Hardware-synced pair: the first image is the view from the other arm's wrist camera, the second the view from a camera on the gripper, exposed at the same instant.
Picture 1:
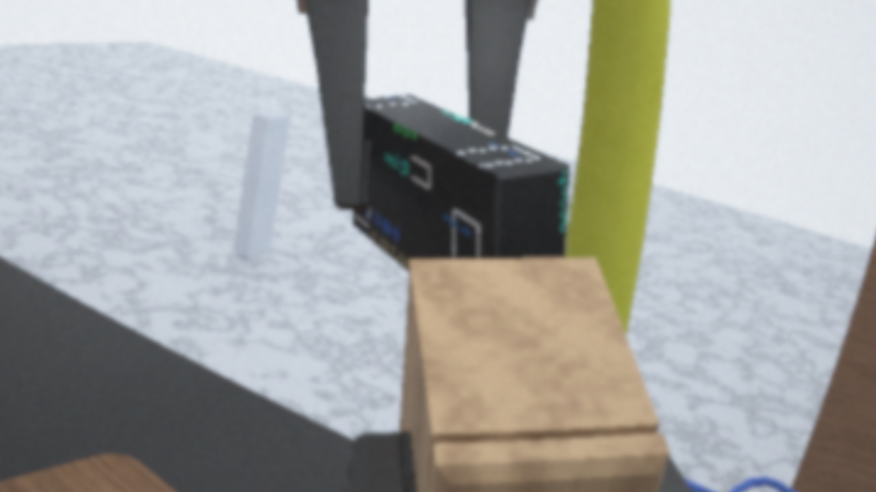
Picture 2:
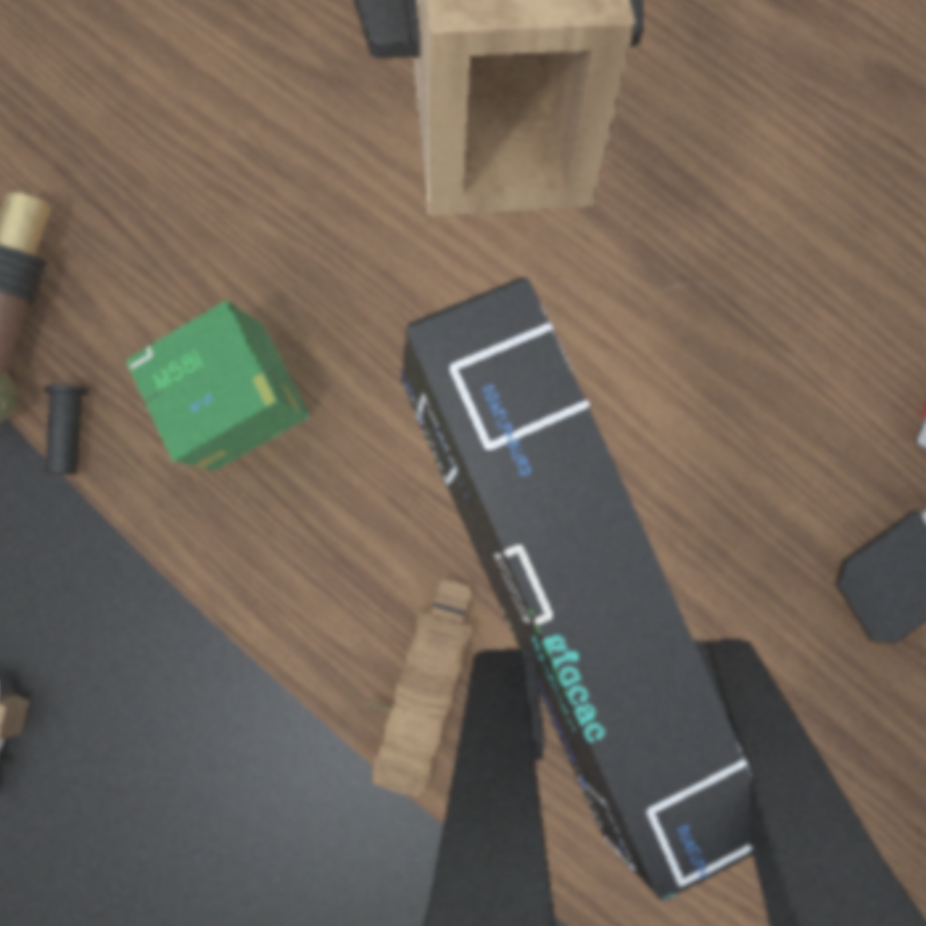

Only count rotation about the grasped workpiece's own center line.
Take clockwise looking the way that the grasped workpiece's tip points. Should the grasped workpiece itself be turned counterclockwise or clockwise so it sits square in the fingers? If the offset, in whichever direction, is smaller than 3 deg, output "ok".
ok
